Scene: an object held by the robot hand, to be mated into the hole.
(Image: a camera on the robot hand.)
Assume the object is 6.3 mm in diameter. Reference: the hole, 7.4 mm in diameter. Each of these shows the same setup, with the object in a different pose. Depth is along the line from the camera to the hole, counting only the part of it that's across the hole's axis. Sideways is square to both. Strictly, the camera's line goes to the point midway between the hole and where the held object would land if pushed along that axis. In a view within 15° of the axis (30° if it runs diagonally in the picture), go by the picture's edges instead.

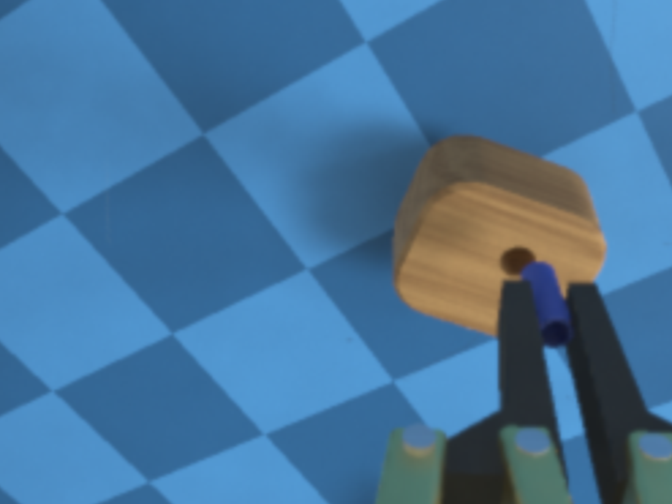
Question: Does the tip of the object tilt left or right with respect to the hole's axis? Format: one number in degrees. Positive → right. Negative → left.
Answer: -3

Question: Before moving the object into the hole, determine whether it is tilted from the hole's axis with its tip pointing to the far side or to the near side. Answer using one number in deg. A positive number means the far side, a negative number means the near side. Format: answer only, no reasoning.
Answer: +5

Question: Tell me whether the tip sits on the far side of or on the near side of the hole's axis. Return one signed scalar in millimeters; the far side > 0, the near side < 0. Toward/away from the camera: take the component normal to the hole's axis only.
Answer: -5
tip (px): (538, 276)
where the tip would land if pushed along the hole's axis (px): (530, 239)
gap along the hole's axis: 12 mm

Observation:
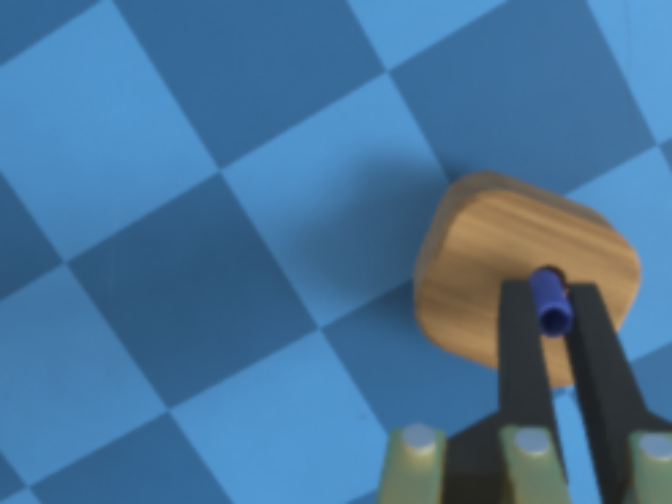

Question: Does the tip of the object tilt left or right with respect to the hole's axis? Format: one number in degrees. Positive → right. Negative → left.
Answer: +2

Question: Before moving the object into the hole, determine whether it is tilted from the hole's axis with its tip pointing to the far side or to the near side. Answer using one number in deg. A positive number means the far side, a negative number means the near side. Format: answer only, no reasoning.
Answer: +2

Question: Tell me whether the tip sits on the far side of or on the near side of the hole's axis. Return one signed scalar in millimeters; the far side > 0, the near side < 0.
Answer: -1
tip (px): (542, 286)
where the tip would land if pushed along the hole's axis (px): (540, 283)
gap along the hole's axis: 2 mm

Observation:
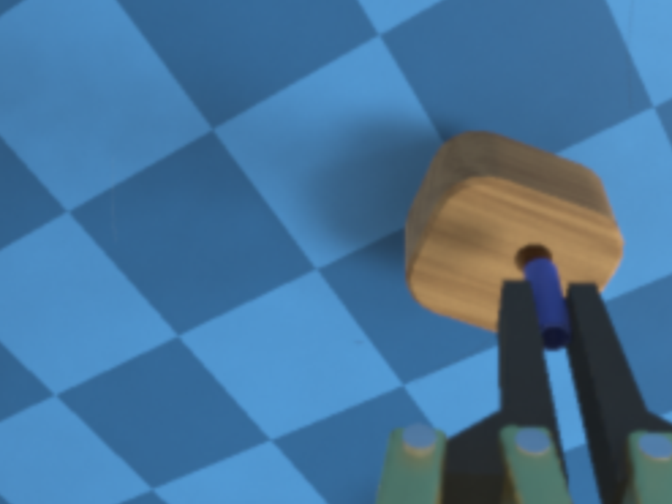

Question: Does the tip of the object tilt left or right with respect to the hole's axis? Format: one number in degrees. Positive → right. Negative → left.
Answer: 0

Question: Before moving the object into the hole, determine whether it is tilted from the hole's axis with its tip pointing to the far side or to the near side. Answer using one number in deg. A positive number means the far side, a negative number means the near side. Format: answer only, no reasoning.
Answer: 0

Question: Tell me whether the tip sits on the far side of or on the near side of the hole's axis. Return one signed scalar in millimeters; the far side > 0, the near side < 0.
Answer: -3
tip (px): (540, 273)
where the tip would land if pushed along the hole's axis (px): (534, 244)
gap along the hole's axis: 10 mm

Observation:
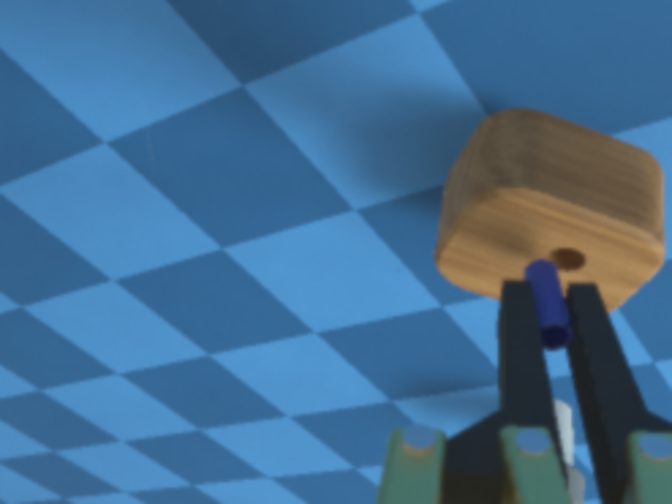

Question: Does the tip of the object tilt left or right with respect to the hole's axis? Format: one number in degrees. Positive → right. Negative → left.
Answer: -9

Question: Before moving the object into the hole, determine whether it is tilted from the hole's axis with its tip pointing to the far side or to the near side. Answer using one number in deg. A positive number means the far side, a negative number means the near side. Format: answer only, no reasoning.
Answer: +20

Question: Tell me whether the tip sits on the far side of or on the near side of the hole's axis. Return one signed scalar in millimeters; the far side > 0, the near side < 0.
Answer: -1
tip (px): (540, 273)
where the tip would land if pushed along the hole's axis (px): (541, 255)
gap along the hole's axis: 4 mm

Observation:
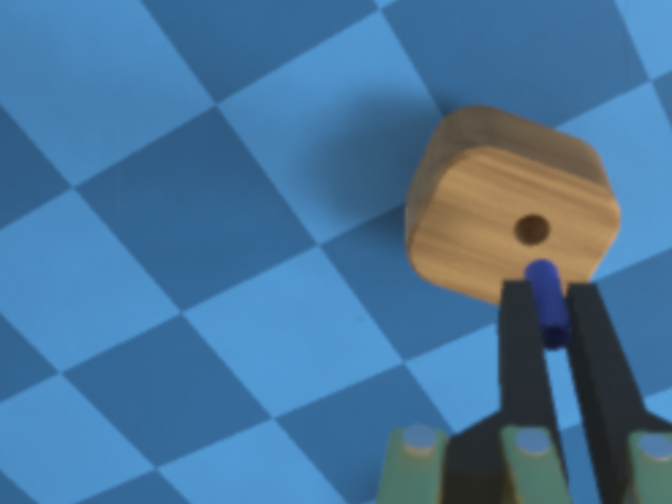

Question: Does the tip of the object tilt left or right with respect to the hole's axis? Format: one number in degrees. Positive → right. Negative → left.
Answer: 0

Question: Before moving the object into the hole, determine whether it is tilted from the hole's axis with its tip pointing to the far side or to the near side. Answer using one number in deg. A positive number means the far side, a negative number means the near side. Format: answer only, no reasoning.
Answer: 0

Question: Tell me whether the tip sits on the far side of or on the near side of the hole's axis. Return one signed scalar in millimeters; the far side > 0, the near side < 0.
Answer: 0
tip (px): (540, 273)
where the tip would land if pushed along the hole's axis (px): (531, 230)
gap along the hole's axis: 15 mm

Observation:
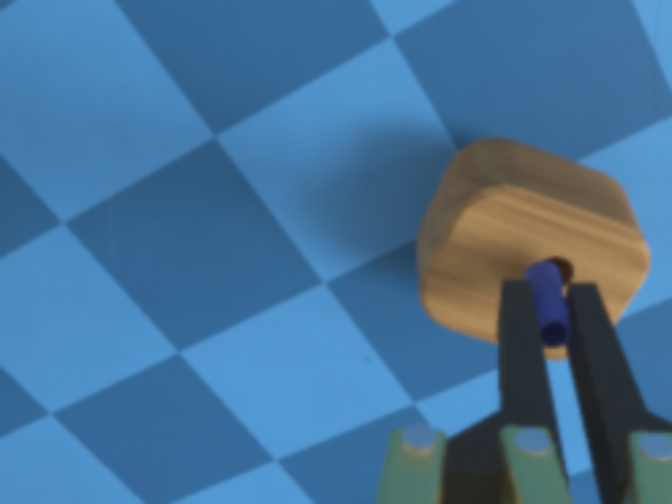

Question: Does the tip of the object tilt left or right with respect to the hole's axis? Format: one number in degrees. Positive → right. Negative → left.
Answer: 0

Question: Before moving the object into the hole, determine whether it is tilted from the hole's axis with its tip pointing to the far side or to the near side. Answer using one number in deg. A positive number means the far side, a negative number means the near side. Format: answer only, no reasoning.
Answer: +4
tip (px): (541, 275)
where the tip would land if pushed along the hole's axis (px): (541, 274)
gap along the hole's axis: 0 mm

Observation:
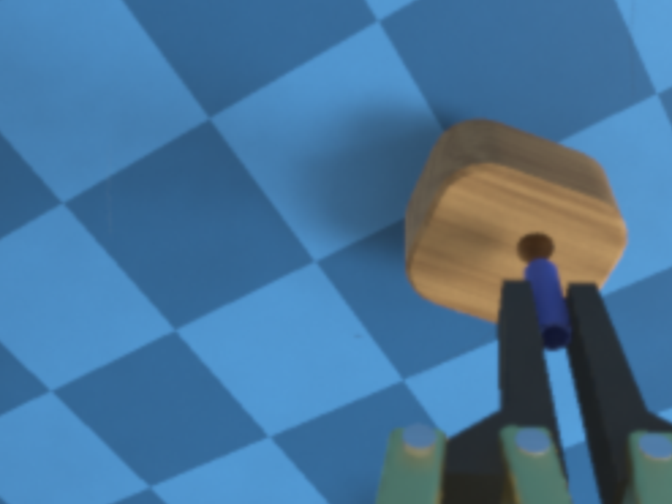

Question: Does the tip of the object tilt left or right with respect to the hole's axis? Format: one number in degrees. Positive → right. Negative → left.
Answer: 0

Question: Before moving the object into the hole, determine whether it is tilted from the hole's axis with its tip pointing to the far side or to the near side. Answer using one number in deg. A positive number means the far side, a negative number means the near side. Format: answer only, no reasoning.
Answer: 0

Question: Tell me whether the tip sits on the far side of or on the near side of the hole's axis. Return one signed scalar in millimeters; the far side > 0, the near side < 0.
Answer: 0
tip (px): (540, 273)
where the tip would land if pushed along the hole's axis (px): (535, 248)
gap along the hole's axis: 9 mm

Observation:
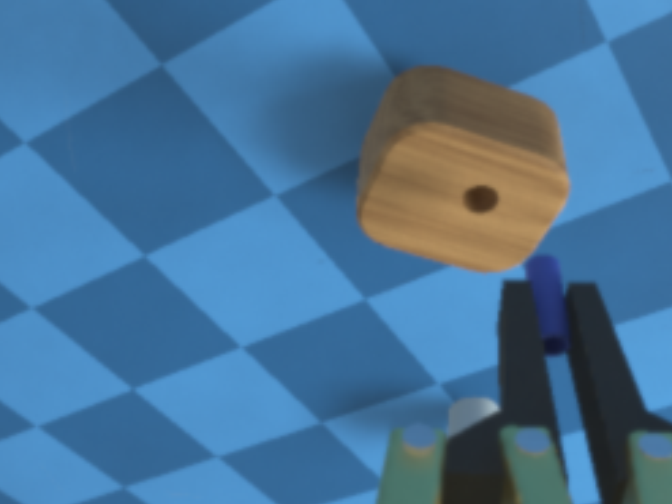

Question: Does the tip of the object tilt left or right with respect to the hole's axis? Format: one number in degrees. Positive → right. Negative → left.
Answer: 0

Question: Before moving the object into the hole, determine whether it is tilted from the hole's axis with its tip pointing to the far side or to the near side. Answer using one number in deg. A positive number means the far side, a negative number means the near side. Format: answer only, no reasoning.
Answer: 0
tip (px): (542, 266)
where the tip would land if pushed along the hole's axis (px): (533, 199)
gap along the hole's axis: 19 mm
